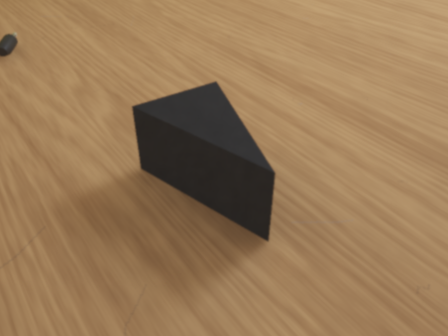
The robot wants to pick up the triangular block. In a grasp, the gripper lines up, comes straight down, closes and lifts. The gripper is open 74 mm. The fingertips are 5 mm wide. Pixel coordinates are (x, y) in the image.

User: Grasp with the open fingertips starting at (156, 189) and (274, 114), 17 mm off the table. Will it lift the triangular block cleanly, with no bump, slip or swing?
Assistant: Yes
